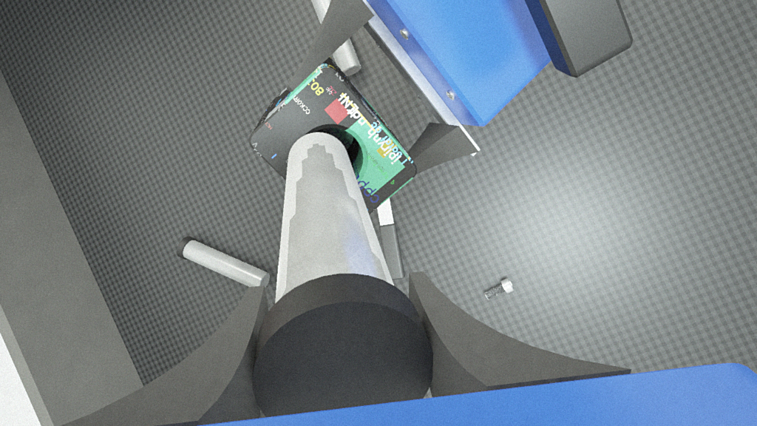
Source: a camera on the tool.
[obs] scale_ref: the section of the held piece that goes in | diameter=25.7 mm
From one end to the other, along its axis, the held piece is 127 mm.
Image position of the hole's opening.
(331, 160)

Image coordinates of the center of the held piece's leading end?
(318, 161)

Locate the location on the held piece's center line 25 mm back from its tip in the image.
(320, 180)

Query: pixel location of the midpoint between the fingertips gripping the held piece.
(339, 298)

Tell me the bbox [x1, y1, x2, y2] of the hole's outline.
[299, 128, 363, 190]

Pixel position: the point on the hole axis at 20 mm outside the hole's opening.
(333, 174)

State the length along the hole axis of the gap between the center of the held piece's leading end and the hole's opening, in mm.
0.9

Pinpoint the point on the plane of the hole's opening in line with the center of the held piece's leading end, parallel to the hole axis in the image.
(318, 160)

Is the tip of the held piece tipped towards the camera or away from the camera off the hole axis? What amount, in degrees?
0.7 deg towards

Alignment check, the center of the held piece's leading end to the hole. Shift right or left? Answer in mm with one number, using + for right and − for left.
5.7
